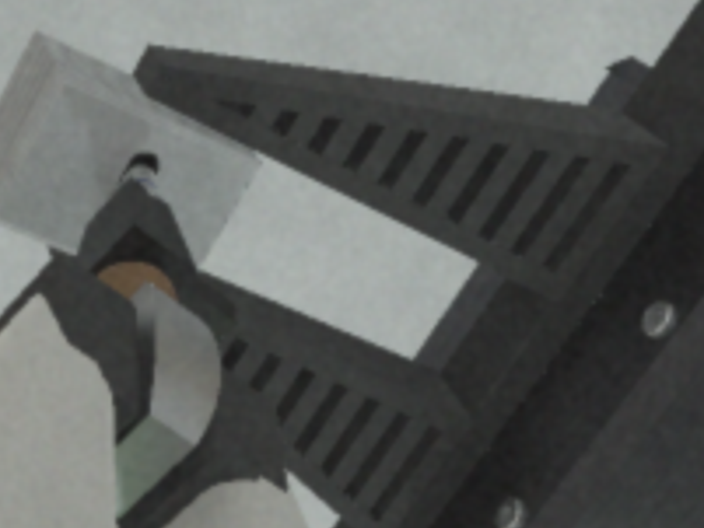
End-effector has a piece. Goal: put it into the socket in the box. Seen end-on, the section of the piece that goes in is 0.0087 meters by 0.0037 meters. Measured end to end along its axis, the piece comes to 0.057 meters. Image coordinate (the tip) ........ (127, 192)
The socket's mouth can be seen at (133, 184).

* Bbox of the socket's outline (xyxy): [108, 151, 159, 216]
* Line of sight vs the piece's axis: 27 degrees
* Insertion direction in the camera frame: [-0.23, -0.54, 0.81]
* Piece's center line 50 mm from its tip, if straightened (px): (257, 401)
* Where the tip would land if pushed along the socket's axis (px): (123, 185)
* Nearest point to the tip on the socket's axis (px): (138, 191)
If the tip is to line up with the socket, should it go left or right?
Right
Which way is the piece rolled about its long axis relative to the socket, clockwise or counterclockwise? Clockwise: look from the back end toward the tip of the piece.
Clockwise
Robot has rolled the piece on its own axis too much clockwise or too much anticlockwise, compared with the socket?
clockwise
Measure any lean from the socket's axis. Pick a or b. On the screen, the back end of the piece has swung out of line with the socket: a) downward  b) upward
a
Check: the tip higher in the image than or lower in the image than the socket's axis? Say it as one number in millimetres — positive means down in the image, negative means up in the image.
0.0
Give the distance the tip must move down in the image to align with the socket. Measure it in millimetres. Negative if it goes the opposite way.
0.0
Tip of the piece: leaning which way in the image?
Right
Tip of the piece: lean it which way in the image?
Left
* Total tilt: 14 degrees
